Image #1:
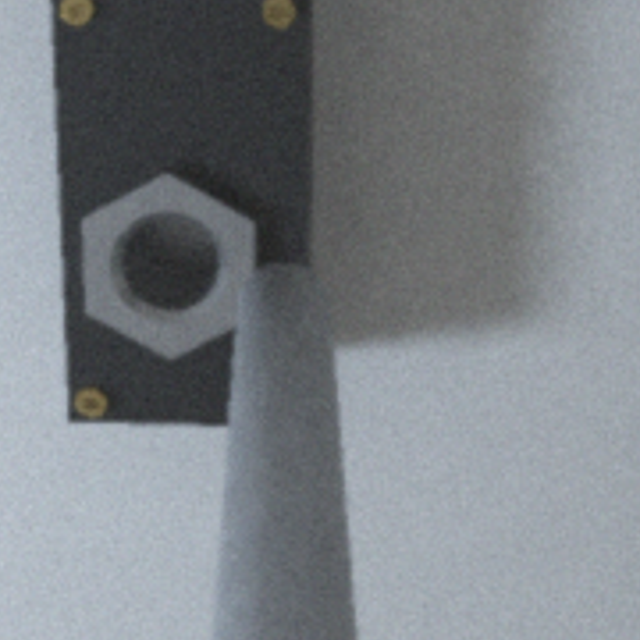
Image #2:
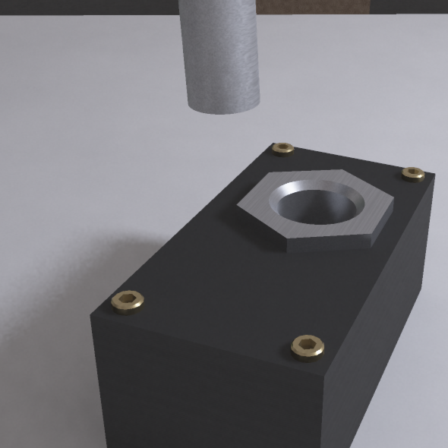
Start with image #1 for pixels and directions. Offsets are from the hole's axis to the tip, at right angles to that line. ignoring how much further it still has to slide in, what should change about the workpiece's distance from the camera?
make it farther

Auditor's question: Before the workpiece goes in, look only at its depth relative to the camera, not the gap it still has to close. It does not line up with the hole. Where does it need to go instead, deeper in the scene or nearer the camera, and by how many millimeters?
Deeper in the scene, 6.9 mm

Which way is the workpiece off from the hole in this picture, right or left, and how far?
Right, 23.7 mm

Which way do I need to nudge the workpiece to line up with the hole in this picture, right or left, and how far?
Left, 23.7 mm

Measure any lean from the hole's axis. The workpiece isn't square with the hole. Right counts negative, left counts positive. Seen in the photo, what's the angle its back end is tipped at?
-3°

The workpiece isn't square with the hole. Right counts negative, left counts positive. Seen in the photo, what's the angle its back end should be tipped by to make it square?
3°

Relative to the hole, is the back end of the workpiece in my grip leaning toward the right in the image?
Yes
